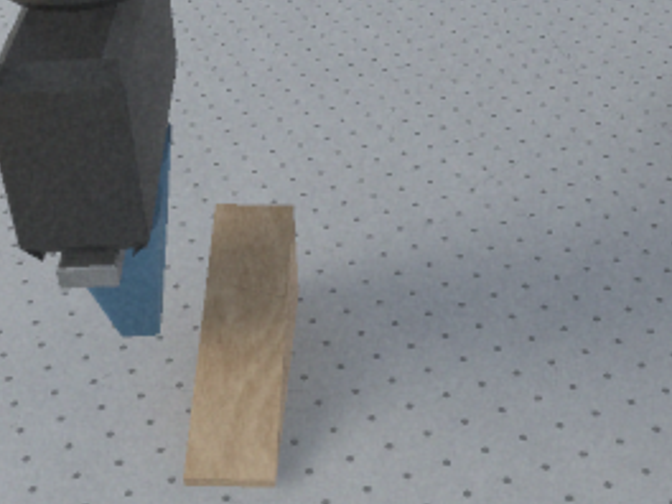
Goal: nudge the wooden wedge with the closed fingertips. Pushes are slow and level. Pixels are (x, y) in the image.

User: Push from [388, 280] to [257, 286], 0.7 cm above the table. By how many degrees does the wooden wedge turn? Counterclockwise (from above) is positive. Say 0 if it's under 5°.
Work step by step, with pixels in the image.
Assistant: In the image, it goes mostly left.
The center of mass is at [249, 322]. Projected to the push's height, it's at [250, 335].
The push's line passes above the center of mass.
Pushing left, above the center of mass, turns it counterclockwise.
Answer: 26
